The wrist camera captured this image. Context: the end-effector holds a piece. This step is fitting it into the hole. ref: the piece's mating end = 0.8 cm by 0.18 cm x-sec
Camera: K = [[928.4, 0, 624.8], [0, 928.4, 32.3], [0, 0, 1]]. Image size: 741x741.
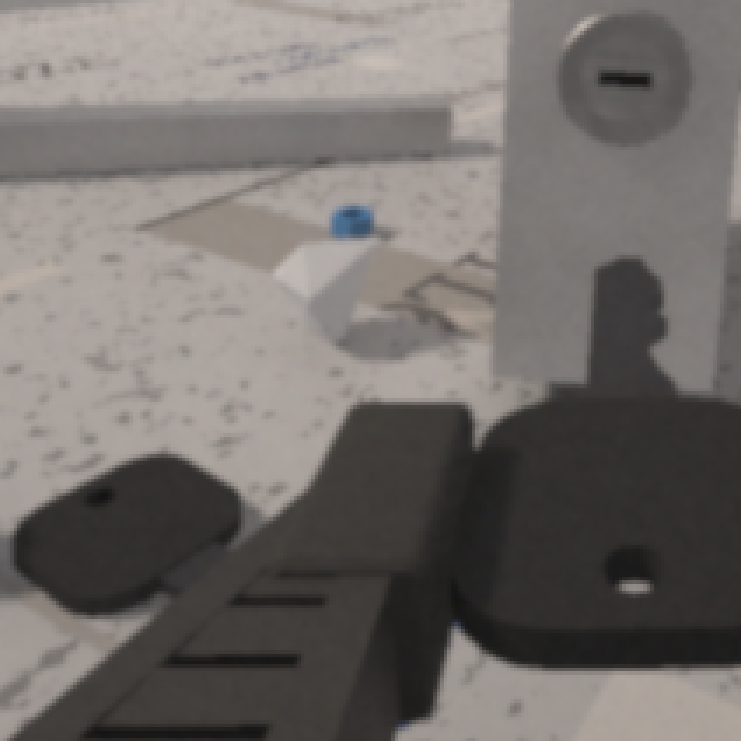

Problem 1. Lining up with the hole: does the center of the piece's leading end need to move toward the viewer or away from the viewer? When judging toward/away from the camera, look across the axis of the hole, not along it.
Toward
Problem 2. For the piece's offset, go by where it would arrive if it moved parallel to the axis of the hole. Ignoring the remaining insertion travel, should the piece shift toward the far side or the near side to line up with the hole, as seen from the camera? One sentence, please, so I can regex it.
It should shift toward the near side.
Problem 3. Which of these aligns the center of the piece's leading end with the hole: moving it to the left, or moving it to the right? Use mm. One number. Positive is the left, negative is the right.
+0.7
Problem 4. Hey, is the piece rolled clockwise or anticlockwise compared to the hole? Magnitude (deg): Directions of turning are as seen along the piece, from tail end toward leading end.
5° anticlockwise
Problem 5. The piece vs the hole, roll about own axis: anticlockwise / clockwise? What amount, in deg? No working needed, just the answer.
5° anticlockwise
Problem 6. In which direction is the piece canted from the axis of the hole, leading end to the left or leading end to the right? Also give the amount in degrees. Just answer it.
0°
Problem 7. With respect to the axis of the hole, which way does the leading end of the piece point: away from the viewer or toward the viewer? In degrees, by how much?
0°
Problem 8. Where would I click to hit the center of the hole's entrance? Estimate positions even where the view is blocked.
(625, 79)
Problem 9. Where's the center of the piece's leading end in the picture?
(631, 264)
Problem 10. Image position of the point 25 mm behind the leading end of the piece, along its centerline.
(632, 383)
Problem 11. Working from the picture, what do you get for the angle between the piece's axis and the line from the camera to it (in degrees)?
24
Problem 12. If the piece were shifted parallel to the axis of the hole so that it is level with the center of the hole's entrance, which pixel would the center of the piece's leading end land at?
(629, 153)
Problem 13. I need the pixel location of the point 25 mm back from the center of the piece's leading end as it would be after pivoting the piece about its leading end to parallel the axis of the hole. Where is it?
(632, 383)
